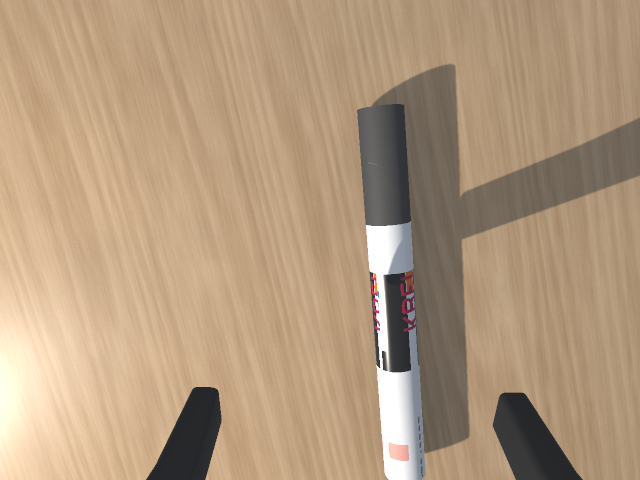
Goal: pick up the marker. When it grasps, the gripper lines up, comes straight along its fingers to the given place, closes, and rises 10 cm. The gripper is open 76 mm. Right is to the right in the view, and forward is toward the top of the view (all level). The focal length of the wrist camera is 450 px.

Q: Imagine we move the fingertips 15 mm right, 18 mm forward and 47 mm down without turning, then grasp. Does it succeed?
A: Yes
